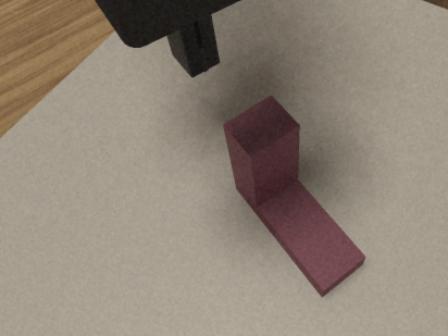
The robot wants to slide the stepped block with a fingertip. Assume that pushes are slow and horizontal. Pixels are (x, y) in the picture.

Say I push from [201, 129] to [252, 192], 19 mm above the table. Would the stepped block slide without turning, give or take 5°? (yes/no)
no
